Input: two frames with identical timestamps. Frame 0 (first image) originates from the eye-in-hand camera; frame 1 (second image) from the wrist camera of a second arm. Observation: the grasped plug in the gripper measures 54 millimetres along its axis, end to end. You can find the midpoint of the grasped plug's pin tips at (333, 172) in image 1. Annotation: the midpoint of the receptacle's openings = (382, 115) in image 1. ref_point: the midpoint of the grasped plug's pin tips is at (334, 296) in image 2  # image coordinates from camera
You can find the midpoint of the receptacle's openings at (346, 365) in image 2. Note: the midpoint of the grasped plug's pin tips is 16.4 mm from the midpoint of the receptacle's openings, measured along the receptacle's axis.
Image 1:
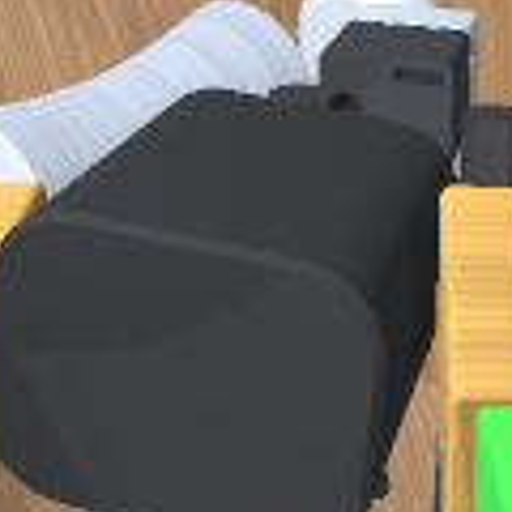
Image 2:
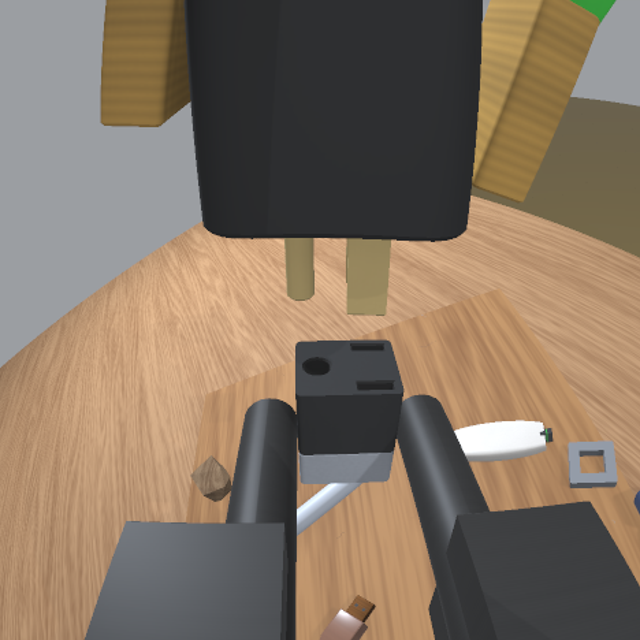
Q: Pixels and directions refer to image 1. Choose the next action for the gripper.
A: Tilt the grasped plug's back end 3 degrees down in the image, pivoting on its tip. Twist it 4 degrees counterclockwise, as seen from its back end. Shift the grasped plug 2.8 mm right and 1.8 mm up in the image. Then push it straight in.
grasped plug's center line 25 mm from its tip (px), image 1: (273, 253)
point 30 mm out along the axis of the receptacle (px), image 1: (324, 207)
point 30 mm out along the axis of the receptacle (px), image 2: (351, 219)
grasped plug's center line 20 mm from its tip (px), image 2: (335, 183)
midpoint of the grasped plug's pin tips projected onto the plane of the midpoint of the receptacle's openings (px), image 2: (333, 371)
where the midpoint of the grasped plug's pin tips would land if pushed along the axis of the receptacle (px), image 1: (364, 125)

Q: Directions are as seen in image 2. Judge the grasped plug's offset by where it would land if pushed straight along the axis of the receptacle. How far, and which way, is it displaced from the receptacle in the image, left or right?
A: 2.6 mm left

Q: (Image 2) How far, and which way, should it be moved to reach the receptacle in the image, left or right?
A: 2.6 mm right
